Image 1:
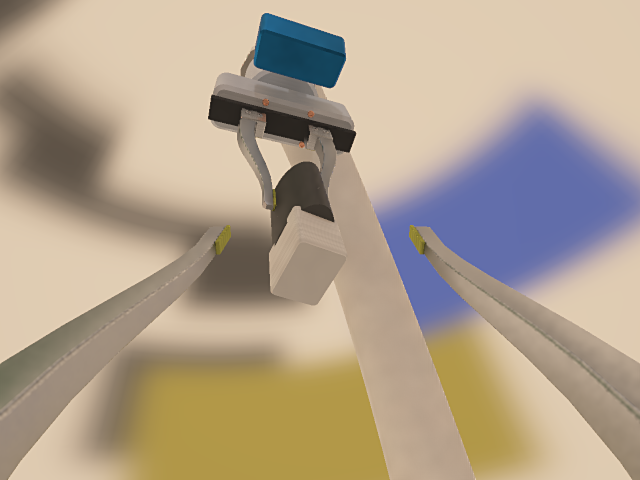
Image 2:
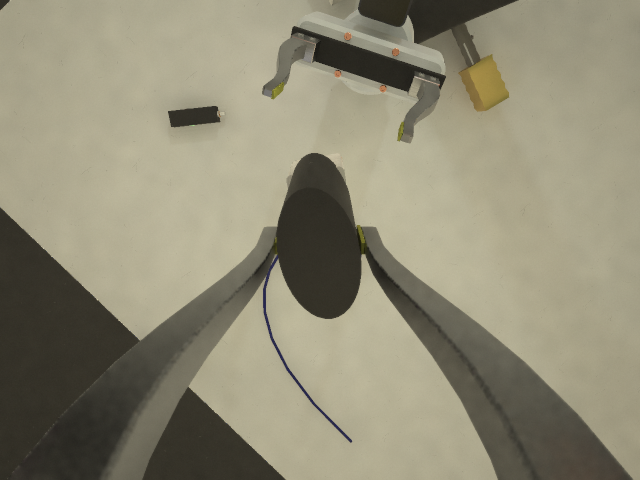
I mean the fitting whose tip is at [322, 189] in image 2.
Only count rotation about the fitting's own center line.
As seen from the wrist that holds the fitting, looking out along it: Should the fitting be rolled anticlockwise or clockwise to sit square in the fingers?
Clockwise

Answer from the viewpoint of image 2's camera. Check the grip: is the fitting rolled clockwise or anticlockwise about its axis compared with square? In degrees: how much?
10° anticlockwise
